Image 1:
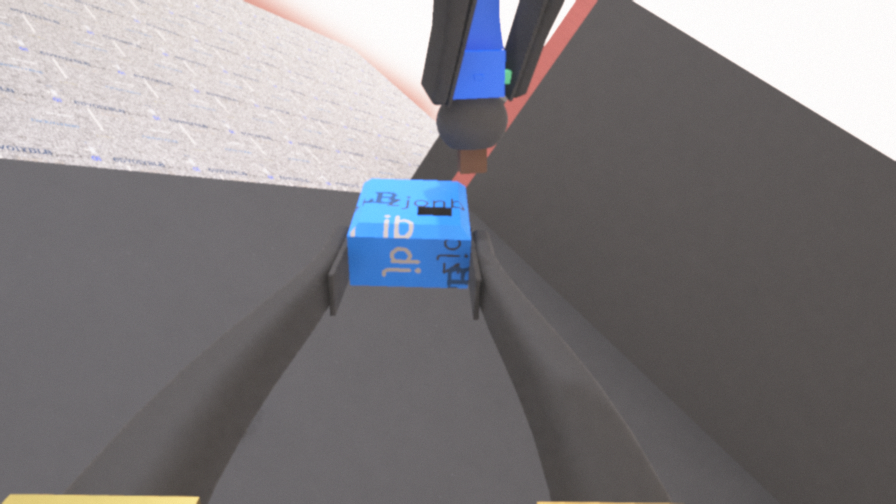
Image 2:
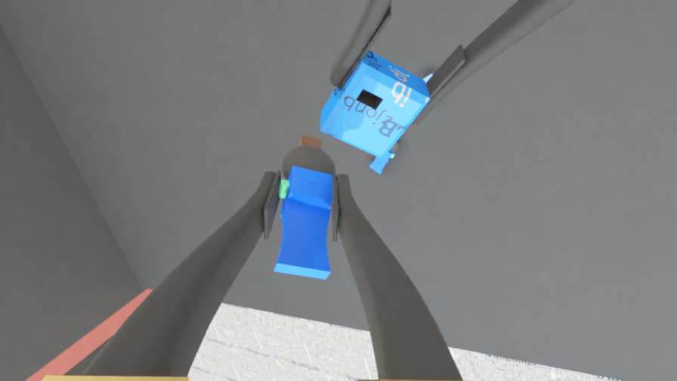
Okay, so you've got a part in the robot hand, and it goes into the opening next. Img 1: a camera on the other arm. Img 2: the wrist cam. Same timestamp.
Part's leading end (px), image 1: (472, 171)
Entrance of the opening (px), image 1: (434, 211)
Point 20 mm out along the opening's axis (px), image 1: (437, 131)
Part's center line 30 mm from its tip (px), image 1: (472, 61)
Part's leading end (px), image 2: (310, 141)
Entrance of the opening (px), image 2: (369, 99)
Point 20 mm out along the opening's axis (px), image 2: (373, 132)
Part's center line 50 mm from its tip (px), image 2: (303, 254)
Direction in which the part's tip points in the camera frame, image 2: [0.00, -0.77, 0.64]
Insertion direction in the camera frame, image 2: [0.00, -0.69, 0.73]
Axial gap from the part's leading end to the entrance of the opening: 0.5 mm
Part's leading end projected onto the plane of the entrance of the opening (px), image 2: (310, 140)
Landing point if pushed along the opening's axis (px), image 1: (471, 173)
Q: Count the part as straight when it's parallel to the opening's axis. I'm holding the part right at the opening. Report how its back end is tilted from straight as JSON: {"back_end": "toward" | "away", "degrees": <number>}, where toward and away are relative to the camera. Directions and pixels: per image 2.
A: {"back_end": "away", "degrees": 6.8}
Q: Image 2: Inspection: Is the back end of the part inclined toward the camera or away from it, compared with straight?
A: The back end is inclined 6.8° away from the camera.
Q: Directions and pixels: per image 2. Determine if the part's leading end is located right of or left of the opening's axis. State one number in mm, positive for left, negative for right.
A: 21.8
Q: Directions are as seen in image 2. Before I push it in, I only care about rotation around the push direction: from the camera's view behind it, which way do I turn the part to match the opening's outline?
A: Clockwise
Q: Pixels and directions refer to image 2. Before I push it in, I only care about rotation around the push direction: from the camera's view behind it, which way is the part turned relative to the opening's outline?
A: Counterclockwise
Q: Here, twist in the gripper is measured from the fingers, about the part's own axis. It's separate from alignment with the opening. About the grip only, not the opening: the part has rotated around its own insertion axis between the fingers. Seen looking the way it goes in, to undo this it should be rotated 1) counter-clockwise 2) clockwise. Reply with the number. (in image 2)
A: 1
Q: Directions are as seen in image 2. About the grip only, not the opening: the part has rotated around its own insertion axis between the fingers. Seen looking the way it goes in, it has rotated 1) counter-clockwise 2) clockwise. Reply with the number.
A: 2
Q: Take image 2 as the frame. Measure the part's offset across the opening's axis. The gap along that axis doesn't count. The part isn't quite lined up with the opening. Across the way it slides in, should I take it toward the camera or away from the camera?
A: toward
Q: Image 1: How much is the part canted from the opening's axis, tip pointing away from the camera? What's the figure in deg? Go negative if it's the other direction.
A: -5.7
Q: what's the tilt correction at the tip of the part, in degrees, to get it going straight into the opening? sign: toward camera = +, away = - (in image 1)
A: -5.7°
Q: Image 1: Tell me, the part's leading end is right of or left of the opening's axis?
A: Right
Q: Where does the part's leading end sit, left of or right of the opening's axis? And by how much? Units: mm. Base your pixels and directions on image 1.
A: Right, 9.3 mm
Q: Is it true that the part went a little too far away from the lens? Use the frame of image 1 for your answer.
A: Yes
